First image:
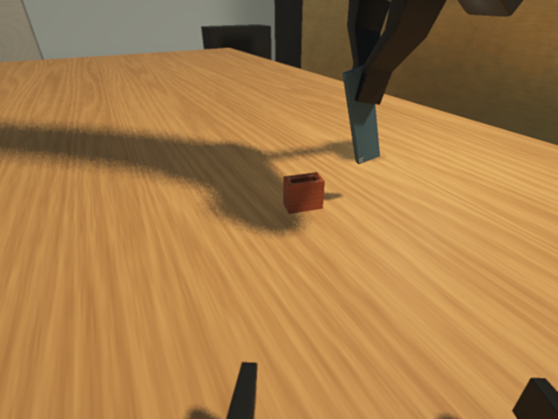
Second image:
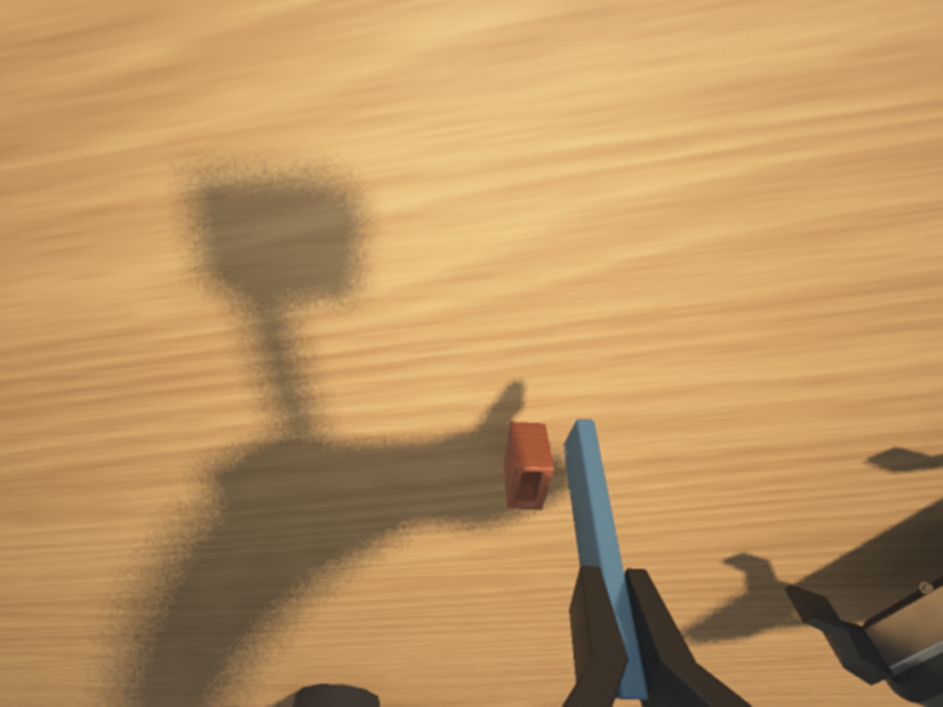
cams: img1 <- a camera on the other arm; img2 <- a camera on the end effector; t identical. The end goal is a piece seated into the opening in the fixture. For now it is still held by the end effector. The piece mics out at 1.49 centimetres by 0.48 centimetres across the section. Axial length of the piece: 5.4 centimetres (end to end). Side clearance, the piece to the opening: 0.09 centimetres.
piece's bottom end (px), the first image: [367, 159]
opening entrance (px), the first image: [303, 178]
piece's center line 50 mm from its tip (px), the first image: [357, 76]
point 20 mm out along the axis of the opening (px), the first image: [305, 147]
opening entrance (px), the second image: [529, 490]
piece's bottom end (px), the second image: [577, 432]
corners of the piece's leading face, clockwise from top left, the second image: [576, 418], [595, 418], [579, 445], [562, 445]
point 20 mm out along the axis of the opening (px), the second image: [536, 547]
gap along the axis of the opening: 10.2 mm
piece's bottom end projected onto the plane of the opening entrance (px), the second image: [570, 405]
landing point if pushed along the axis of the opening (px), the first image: [365, 174]

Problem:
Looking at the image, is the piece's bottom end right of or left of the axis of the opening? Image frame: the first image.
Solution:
right

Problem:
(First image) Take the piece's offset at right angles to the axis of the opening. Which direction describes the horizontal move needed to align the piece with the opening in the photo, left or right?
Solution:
Left

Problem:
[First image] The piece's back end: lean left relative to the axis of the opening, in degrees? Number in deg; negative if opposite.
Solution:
14

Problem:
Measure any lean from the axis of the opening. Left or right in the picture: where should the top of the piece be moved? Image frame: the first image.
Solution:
Right

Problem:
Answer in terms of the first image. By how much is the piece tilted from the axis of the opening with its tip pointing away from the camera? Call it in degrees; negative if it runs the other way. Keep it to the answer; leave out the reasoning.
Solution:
8

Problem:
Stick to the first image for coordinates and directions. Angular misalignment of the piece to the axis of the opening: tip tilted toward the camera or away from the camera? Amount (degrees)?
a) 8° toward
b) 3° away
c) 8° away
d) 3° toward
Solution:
c

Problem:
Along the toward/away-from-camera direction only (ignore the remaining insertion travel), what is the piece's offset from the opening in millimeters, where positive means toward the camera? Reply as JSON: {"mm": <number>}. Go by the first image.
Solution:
{"mm": -11.9}

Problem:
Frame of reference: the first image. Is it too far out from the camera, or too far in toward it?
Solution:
Too far out from the camera, 11.9 mm.

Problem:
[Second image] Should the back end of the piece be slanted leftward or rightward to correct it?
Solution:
It should be slanted rightward.

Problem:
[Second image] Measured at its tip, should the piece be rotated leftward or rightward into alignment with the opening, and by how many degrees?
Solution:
Leftward, 4°
